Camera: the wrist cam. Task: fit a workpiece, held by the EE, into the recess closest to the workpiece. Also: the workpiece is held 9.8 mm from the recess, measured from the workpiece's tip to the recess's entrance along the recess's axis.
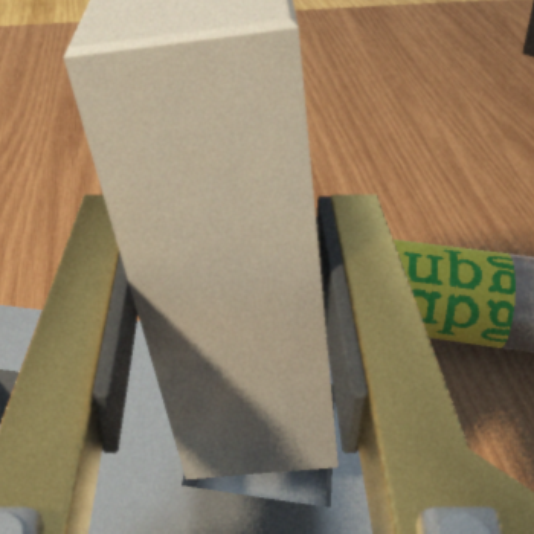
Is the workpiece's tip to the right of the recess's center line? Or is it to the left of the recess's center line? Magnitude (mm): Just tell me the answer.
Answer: left, 1 mm
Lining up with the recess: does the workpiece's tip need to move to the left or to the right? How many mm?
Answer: right, 1 mm
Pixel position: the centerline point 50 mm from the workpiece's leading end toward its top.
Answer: [217, 176]
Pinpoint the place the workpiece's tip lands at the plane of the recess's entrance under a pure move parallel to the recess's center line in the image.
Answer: [258, 446]
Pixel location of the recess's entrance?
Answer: [263, 431]
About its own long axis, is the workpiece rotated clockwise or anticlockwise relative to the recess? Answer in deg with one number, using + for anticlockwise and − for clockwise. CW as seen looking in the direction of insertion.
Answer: 9
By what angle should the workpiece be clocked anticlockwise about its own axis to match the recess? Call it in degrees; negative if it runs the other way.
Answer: -9
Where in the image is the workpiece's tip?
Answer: [259, 412]
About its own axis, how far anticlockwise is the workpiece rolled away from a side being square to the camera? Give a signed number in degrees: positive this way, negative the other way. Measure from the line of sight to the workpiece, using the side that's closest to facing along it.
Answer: -7
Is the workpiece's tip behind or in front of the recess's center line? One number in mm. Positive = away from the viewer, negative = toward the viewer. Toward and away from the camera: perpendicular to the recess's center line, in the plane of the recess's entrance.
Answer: -3
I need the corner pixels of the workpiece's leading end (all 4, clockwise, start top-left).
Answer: [197, 366], [318, 355], [333, 466], [191, 477]
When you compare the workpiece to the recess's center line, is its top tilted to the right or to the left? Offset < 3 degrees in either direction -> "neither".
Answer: left
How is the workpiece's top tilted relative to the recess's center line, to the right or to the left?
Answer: left
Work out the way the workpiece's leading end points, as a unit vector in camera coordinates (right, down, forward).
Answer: [0.14, 0.83, 0.55]
